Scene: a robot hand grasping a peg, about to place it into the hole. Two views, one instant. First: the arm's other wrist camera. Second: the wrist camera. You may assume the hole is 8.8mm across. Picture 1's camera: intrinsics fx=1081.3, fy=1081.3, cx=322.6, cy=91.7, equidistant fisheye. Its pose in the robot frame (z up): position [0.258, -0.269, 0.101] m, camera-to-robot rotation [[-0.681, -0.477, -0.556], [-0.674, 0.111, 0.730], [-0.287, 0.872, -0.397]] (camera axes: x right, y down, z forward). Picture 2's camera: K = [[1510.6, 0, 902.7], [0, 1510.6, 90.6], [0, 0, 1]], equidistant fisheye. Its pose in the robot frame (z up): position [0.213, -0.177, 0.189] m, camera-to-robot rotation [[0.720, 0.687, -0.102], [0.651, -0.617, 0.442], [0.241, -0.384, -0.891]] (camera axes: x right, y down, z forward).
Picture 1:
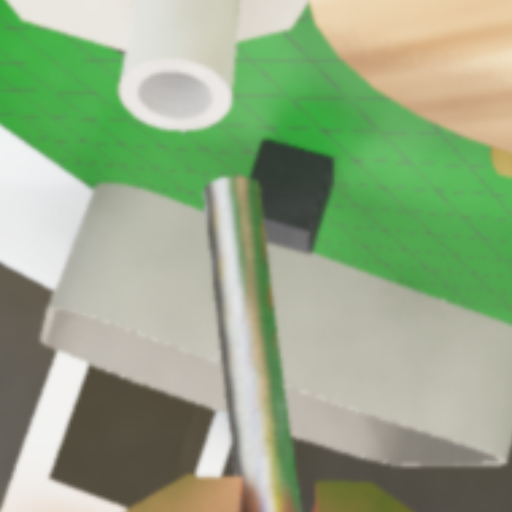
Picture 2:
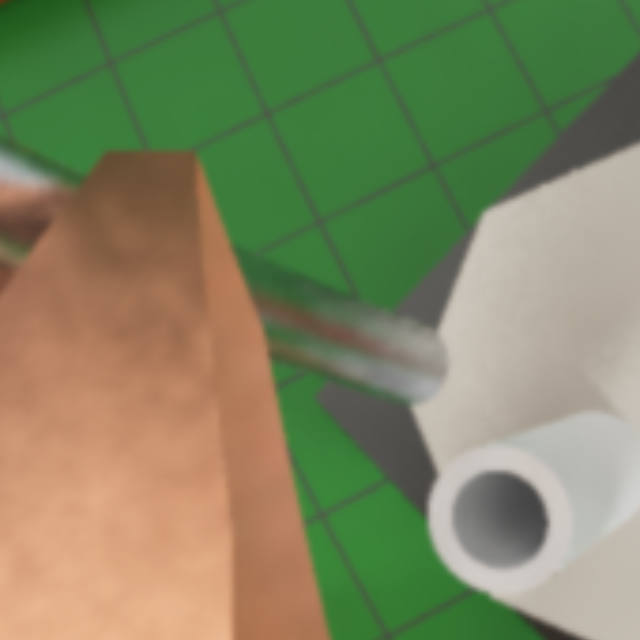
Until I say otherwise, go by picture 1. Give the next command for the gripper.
Tilt the peg's tail end 11 deg left and 11 deg towards the camera, pivoting on its leading end. Shift the peg 7.8 mm left and 12.6 mm towards the camera. Then slide it straight in.
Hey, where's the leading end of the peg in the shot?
(231, 188)
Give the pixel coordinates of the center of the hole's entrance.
(175, 95)
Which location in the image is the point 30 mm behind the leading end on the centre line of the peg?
(259, 429)
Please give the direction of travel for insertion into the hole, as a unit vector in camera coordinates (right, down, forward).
[0.02, -0.77, 0.64]
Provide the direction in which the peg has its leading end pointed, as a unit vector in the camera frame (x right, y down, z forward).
[-0.14, -0.88, 0.45]
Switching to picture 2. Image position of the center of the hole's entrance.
(499, 520)
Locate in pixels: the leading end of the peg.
(413, 365)
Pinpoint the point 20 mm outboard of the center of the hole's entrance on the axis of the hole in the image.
(424, 559)
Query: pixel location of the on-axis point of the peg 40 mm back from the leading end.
(114, 249)
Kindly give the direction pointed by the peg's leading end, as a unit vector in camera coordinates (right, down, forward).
[0.18, 0.33, 0.93]
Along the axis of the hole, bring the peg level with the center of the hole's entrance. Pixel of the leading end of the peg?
(426, 363)
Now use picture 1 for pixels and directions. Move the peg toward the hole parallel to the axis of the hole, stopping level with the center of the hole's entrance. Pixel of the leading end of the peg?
(233, 166)
